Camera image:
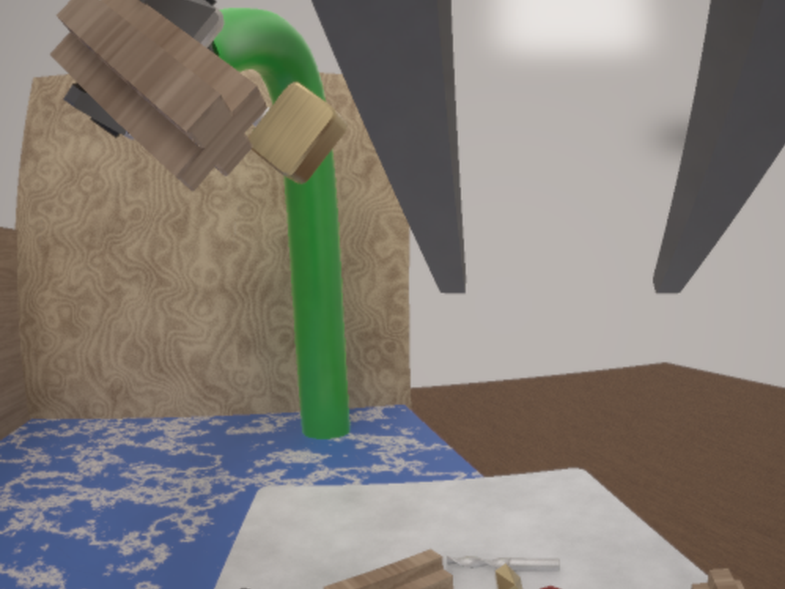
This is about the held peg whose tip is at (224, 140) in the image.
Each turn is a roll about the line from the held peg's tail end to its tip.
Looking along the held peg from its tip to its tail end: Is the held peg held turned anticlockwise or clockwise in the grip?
Clockwise

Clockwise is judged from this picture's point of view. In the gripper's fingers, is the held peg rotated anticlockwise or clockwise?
Clockwise

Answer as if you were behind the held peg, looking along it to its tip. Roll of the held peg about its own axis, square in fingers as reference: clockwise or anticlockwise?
Anticlockwise
